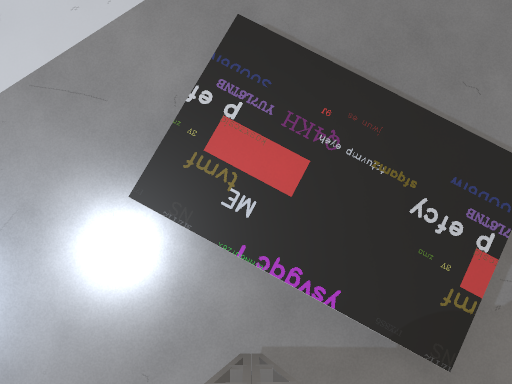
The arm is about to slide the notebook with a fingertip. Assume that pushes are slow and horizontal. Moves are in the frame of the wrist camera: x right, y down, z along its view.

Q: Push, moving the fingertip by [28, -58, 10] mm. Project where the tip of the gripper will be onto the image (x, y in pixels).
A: [321, 204]

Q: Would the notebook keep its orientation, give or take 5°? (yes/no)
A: yes
